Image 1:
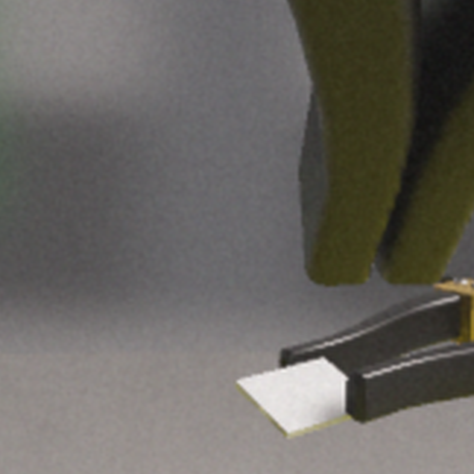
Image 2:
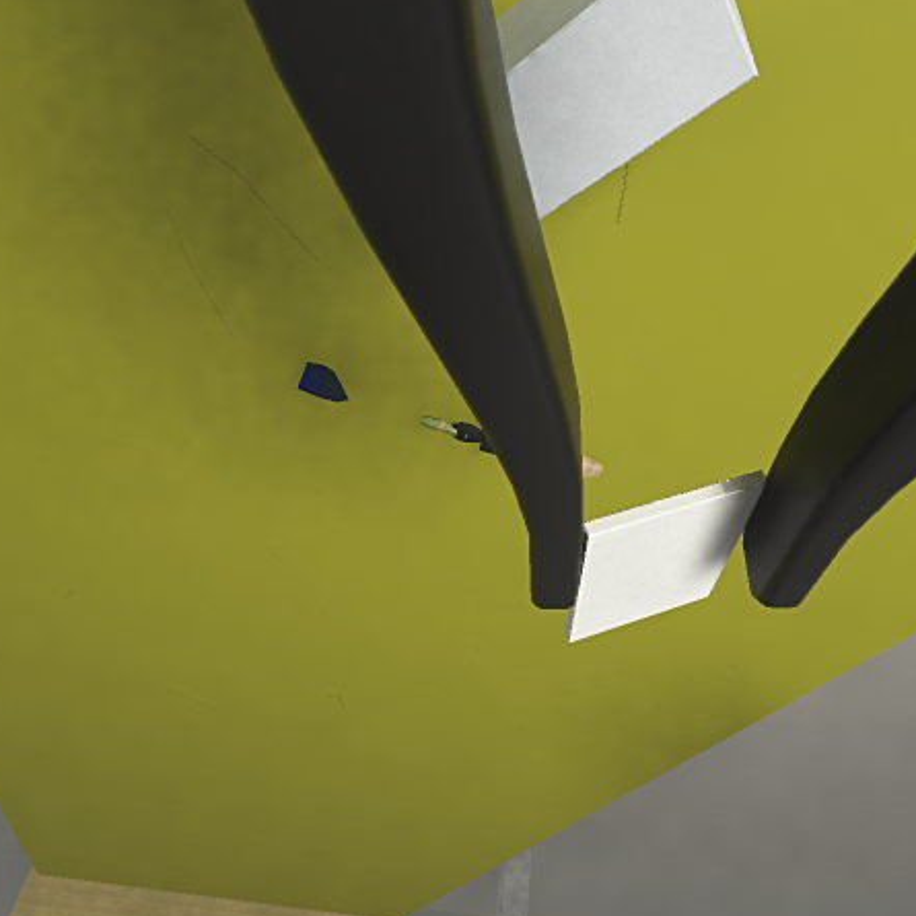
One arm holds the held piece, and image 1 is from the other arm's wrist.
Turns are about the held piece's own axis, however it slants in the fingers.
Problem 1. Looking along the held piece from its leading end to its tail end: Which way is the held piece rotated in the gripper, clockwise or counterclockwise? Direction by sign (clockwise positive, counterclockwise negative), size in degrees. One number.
20
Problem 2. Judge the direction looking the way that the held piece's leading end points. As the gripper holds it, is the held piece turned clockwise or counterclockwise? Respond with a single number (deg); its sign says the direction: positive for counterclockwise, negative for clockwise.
20
